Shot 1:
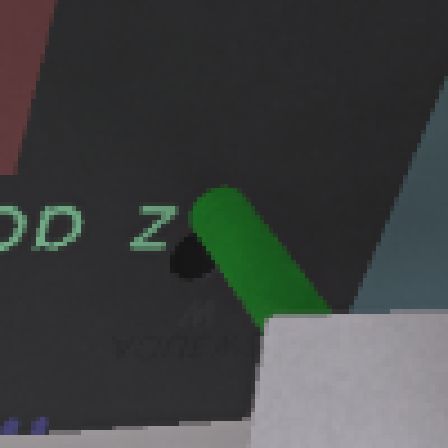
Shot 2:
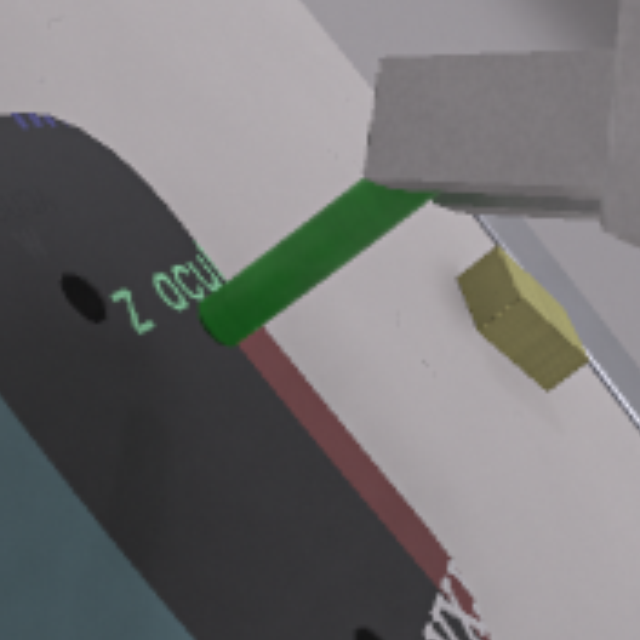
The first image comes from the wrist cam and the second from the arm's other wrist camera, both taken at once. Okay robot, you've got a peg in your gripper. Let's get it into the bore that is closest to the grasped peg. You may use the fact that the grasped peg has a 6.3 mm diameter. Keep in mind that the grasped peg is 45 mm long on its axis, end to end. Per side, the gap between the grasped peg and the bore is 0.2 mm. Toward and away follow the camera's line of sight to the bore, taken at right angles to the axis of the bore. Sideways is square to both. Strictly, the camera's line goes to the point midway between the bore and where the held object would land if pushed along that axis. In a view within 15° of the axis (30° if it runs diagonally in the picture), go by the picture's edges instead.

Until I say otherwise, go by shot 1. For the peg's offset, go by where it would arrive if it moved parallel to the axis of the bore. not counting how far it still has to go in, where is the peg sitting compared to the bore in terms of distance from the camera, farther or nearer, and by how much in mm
nearer, 11.6 mm
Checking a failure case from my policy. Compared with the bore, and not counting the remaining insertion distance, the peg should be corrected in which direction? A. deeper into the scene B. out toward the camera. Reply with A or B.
A
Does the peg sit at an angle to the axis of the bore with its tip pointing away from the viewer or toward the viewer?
away
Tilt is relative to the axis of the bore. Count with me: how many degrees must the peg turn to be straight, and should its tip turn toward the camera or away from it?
4 degrees, toward the camera.
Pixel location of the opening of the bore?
[199, 256]
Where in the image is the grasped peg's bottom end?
[215, 209]
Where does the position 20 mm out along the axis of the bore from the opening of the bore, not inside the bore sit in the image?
[277, 368]
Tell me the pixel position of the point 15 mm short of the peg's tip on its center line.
[274, 290]
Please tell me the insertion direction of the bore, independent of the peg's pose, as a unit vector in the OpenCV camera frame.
[-0.36, -0.64, 0.68]
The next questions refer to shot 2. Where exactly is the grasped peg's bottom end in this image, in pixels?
[212, 327]
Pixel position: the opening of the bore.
[85, 296]
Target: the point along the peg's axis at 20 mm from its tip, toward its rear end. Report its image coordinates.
[352, 222]
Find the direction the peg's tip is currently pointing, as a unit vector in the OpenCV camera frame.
[-0.76, 0.61, 0.22]
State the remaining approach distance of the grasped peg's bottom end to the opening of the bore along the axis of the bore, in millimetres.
7.6 mm
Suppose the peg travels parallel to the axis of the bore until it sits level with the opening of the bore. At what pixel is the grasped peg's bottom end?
[165, 365]
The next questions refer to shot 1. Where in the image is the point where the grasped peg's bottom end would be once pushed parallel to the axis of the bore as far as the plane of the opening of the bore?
[186, 170]
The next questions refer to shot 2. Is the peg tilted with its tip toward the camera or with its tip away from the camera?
It's tilted 3° with its tip toward the camera.
